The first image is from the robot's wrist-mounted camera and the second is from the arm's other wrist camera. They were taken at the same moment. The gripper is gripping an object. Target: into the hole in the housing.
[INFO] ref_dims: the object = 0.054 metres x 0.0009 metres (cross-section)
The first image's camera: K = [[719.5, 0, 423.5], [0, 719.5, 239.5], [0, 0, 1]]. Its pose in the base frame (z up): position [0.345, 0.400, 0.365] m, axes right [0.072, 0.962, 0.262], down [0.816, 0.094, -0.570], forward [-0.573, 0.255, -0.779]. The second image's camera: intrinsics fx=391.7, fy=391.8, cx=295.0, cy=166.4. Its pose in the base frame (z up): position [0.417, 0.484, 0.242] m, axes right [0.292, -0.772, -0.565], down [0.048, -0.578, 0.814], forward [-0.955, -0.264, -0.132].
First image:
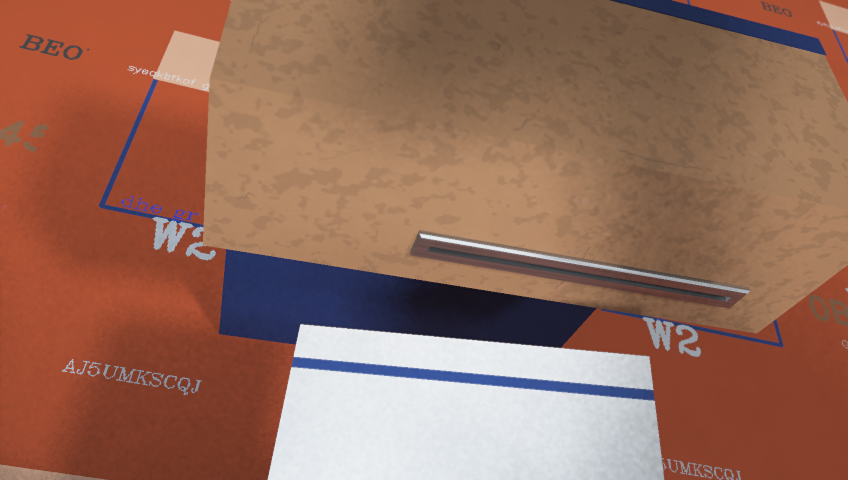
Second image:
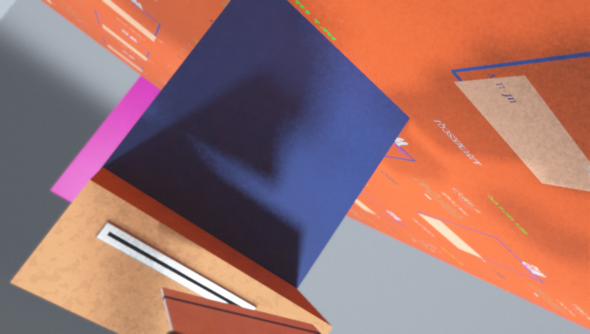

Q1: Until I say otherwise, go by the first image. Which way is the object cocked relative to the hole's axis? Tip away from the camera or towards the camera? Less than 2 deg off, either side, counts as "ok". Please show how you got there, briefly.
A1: Tip at [474, 340]
20 mm back along its center line: [468, 468]
If it were straight, that would be at [478, 469]
The difference has a component of 1.0 px towards the camera
At about 2.55 px/mm, that's 1.0 / 2.55 = 0.4 mm
Its rear end leans asin(0.4 / 20) = 1° that way, so its tip points away from the camera
So: ok
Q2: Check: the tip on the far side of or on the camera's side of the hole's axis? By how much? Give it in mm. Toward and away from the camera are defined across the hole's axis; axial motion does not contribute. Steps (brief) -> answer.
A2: The first image: tip at [474, 340], hole at [585, 275]
The second image: tip at [243, 308], hole at [182, 275]
Let g be the gap along the axis, d the offset away from the first image's camera, and s the offset to the right in the first image
s ≈ -18.6 mm
In the first image it looks 7.8 mm out along the axis: 0.84 g + 0.54 d + 0.05 s = 7.8
In the second image it looks 15.7 mm out along the axis: 0.36 g - 0.85 d - 0.38 s = 15.7
Solving: g = 13.3 mm, d = -4.5 mm
So: 4.5 mm to the camera's side
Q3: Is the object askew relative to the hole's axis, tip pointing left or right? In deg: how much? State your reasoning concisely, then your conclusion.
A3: Tip at [474, 340]
20 mm back along its center line: [468, 468]
If it were straight, that would be at [478, 469]
The difference has a component of 9.3 px left
At about 7.21 px/mm, that's 9.3 / 7.21 = 1.3 mm
Its rear end leans asin(1.3 / 20) = 4° that way, so its tip points right
So: 4 deg right
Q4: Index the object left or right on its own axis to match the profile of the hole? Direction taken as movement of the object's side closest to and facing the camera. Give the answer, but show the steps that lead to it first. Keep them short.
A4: Across its tip, its midline runs from [309, 325] to [639, 355]
Matched to the hole, that would run from [310, 307] to [625, 372]
So it's rolled about 13° left
So: right
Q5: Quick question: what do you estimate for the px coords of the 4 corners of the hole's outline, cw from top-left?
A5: [435, 247], [726, 296], [721, 300], [433, 252]
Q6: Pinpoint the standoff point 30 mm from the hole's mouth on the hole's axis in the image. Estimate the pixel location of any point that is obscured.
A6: [611, 451]
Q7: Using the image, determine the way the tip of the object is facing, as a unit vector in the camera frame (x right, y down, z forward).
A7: [0.08, -0.80, 0.60]
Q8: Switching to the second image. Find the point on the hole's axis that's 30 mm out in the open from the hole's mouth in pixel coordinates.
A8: [193, 316]
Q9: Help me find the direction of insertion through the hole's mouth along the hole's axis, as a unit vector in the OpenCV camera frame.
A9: [-0.36, -0.10, 0.93]
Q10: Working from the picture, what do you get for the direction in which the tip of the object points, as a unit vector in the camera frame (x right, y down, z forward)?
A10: [-0.41, -0.13, 0.90]
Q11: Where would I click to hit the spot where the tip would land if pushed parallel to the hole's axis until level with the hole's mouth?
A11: [234, 291]
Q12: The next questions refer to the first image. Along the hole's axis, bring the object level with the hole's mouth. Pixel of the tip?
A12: [471, 269]
